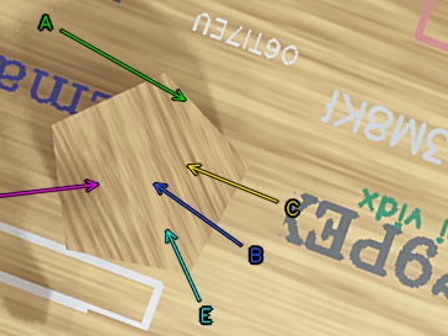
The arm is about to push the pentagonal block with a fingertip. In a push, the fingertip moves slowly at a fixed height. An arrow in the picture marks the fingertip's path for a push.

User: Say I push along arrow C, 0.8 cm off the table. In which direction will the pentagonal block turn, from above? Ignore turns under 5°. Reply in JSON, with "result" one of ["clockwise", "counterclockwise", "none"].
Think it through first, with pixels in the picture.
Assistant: The push goes from (276, 201) to (189, 166).
In the picture, it goes mostly left.
The center of mass is at (143, 174).
The push's line passes above the center of mass.
Pushing left, above the center of mass, turns it counterclockwise.
Answer: {"result": "counterclockwise"}
